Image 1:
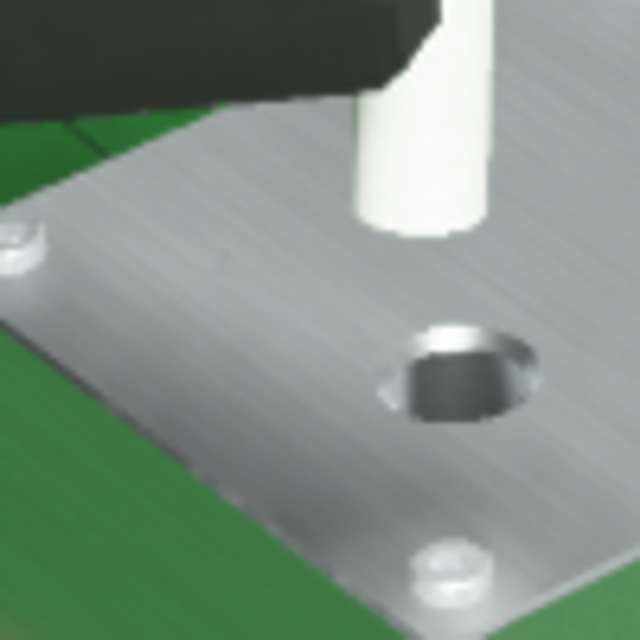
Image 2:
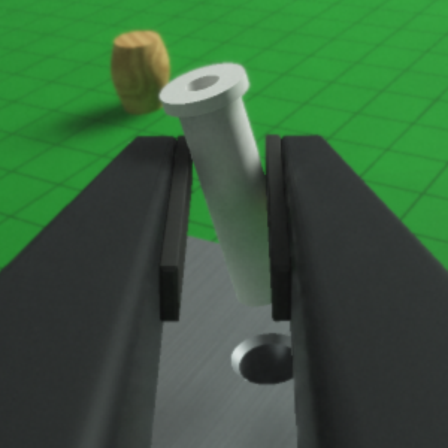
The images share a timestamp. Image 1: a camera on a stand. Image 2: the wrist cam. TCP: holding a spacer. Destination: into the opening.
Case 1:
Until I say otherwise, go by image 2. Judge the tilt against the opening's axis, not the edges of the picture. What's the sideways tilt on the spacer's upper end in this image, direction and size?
Left, 12°
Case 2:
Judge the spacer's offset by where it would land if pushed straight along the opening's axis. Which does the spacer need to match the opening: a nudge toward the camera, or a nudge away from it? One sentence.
It needs a nudge away from the camera.
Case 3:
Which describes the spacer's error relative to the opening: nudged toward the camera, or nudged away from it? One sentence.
It's nudged toward the camera.
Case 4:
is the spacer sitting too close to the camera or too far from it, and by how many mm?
too close to the camera, 1.8 mm
